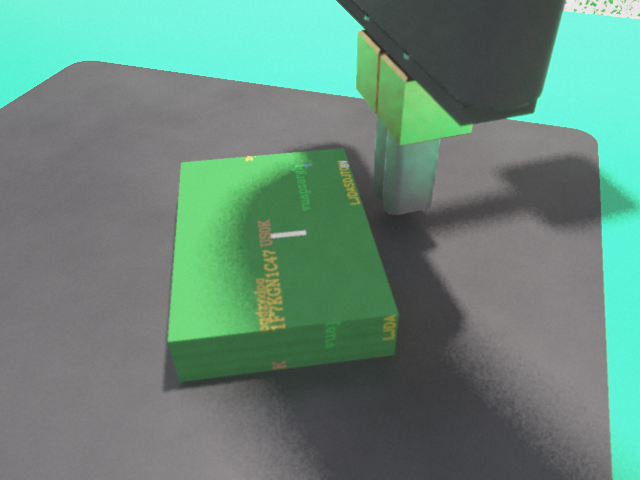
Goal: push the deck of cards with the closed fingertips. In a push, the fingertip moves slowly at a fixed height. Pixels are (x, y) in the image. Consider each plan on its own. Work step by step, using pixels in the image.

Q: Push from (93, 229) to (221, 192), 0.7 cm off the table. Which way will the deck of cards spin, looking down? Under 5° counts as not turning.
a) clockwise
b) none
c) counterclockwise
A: Center of mass: (274, 246)
Looking along the push, its line passes 4.3 cm left of the center of mass.
Pushing on the left turns it clockwise.
Answer: a

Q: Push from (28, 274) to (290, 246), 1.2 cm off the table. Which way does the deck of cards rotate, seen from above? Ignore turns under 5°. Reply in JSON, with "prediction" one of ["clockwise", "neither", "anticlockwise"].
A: Center of mass: (274, 246)
Looking along the push, its line passes 0.5 cm right of the center of mass.
Pushing on the right turns it counterclockwise.
Answer: {"prediction": "anticlockwise"}
